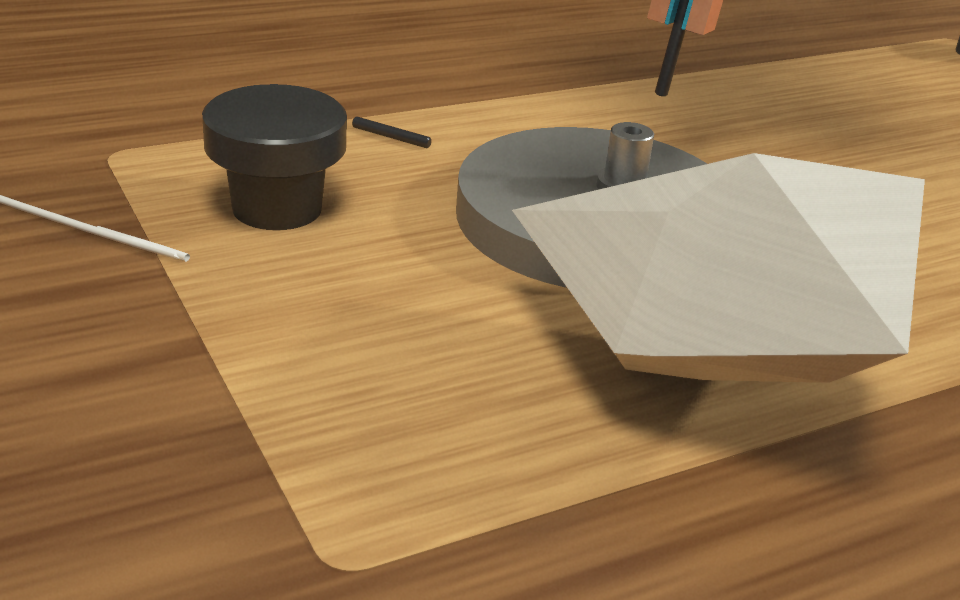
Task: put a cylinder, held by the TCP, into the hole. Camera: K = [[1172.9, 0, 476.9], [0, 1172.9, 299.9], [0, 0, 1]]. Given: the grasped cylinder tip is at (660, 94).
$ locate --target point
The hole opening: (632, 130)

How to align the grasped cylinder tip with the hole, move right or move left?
left

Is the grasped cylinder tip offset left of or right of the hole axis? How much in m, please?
right, 0.0069 m

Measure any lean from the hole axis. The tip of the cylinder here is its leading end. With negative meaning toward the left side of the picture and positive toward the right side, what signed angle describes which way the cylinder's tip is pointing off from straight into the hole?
-6°

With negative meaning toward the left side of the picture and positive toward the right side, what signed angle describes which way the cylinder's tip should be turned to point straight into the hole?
+6°

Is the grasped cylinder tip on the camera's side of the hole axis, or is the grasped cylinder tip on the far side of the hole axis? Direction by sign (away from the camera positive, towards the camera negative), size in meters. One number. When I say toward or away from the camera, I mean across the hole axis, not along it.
0.0100

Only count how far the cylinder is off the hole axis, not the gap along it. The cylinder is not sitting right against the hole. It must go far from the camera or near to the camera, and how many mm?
Near to the camera, by 10.0 mm.

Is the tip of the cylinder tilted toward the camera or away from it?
toward
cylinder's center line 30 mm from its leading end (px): (686, 0)
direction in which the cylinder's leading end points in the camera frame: [-0.19, 0.88, 0.44]

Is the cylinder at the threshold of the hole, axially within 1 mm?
no
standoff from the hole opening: 0.0090 m
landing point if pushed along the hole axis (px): (656, 121)
